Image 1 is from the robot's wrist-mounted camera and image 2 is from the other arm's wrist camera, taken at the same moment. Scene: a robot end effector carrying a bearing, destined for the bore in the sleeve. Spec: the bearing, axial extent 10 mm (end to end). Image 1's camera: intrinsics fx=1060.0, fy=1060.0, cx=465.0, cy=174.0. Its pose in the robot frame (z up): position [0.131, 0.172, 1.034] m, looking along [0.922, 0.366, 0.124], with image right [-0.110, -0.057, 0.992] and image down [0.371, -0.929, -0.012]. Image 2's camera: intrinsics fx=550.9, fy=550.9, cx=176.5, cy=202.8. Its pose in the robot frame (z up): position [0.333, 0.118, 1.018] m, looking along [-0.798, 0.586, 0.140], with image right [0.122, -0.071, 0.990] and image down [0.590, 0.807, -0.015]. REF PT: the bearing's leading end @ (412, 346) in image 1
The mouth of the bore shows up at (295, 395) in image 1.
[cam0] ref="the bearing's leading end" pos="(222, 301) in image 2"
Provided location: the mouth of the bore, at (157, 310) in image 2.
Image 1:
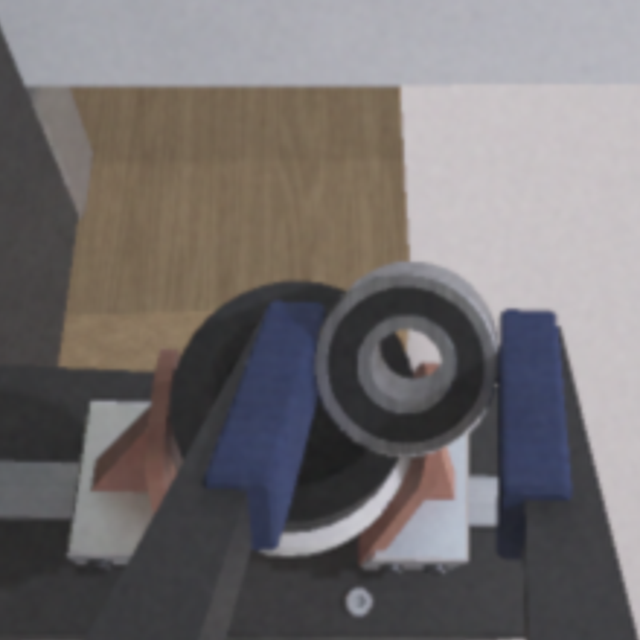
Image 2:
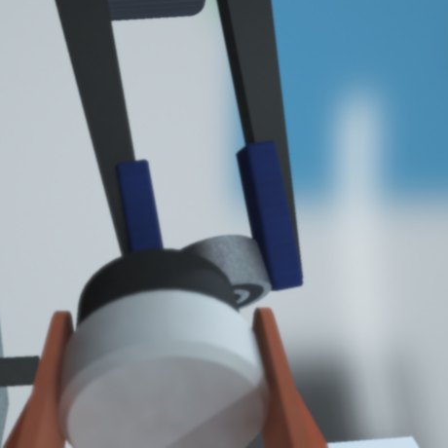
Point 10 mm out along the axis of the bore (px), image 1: (295, 375)
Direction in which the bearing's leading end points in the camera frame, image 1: [0.02, -0.04, 1.00]
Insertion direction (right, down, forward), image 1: [-0.15, 0.42, 0.90]
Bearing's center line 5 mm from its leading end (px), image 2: (216, 278)
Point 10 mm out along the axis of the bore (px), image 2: (154, 275)
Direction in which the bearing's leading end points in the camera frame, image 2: [0.23, 0.86, -0.46]
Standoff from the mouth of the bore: 7 mm
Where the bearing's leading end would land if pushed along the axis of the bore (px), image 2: (227, 324)
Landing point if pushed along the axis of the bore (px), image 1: (407, 361)
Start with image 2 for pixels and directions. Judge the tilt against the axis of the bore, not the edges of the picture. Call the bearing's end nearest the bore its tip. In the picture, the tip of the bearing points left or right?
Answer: right
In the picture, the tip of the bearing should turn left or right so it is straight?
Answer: left
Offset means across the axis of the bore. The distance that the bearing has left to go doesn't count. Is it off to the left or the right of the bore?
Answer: right
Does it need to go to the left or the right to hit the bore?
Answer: left
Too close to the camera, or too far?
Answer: Too far.
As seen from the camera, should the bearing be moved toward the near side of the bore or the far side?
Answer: near
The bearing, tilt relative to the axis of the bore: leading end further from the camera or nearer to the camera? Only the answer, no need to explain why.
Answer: Further
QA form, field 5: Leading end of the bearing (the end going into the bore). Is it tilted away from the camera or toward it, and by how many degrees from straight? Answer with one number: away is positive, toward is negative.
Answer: 29°
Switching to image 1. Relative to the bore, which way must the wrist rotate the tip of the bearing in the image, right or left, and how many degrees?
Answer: Left, 9 degrees
